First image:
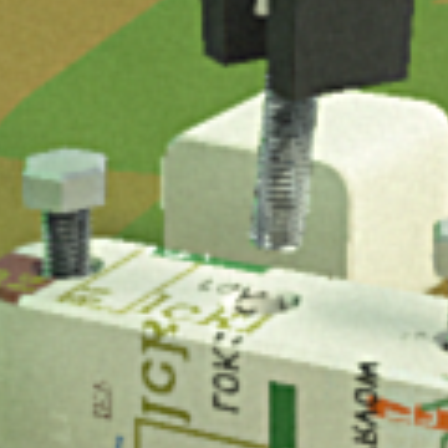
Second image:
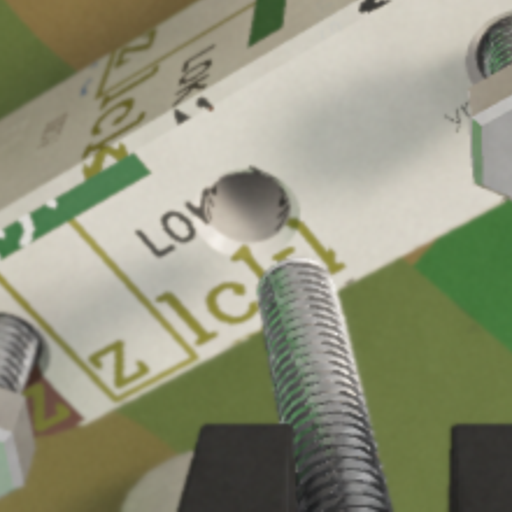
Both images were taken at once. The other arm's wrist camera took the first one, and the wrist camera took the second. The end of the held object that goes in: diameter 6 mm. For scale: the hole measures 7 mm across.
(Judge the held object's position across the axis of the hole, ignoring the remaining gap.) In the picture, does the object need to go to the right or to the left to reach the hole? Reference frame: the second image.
It needs to go to the left.
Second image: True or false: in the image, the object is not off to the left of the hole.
True
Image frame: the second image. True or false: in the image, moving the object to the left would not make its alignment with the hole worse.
True
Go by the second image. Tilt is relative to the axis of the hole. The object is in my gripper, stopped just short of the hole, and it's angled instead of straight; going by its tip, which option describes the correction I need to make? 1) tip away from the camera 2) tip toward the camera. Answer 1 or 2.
2
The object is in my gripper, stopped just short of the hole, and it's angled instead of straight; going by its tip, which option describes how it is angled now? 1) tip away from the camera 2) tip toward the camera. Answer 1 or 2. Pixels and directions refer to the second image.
1
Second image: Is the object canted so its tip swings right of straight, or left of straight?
Left
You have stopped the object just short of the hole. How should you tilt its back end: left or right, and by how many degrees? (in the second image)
Left, 11°
